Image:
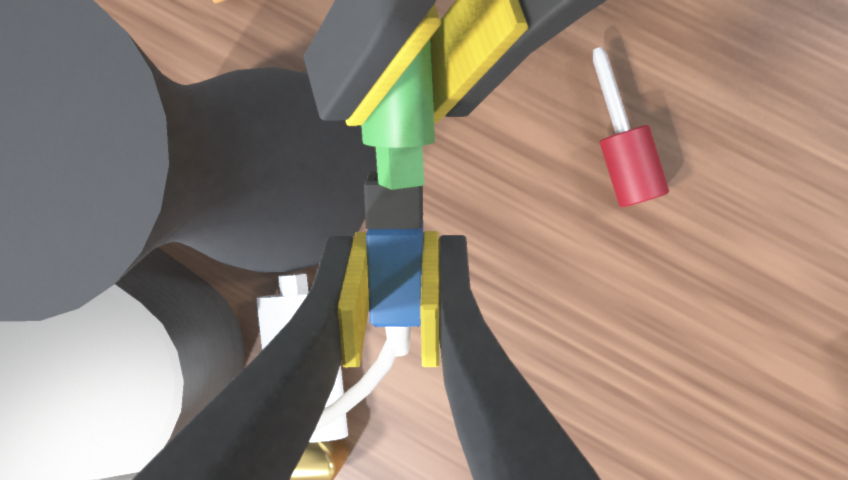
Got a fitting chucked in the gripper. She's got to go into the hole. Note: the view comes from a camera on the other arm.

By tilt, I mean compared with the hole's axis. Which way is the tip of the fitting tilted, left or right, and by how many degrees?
Right, 2 degrees
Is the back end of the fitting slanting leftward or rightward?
It slants leftward.
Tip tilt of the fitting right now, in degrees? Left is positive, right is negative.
-2°
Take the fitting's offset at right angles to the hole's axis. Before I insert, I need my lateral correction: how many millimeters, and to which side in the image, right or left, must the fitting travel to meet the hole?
1 mm, left
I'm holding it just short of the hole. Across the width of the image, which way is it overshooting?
To the right.
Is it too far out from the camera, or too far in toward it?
Too far in toward the camera, 8 mm.
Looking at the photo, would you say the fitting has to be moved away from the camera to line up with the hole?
Yes
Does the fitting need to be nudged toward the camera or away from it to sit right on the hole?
Away from it
